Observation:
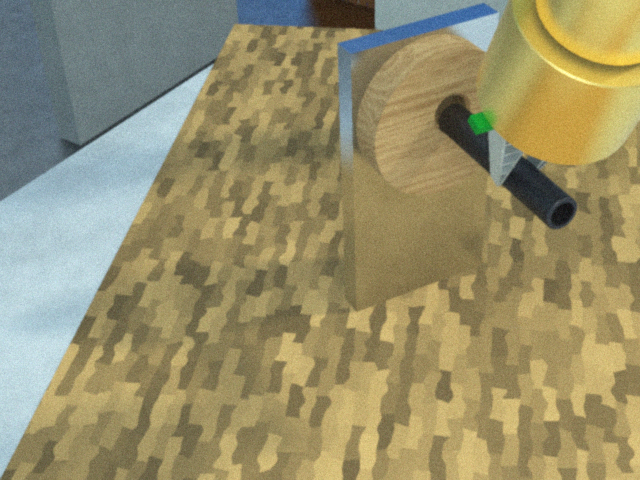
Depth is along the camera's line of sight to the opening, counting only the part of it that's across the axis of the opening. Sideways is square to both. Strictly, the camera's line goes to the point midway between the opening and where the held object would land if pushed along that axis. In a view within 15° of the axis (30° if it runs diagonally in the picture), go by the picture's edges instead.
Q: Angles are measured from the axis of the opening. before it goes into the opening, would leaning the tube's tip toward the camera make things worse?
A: no
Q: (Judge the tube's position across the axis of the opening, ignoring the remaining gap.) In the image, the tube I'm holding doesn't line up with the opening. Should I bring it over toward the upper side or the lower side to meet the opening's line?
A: upper
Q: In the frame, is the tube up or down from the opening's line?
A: It's down from the line in the frame.
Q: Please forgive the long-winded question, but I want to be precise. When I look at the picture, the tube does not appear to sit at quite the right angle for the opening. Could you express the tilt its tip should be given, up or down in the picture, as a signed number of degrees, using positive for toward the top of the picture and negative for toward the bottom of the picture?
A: -2°
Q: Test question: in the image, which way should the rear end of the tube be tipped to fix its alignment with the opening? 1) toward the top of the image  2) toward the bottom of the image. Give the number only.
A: 1
